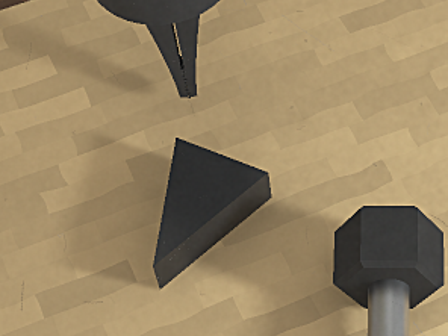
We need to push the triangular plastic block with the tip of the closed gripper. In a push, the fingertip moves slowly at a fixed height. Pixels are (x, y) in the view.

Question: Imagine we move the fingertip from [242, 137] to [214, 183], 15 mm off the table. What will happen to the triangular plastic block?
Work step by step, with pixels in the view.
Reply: In the view, it goes mostly down.
The center of mass is at [202, 203].
The push's line passes through the center of mass.
Pushing down, through the center of mass, slides it with almost no turn.
Answer: It slides along with almost no turn.
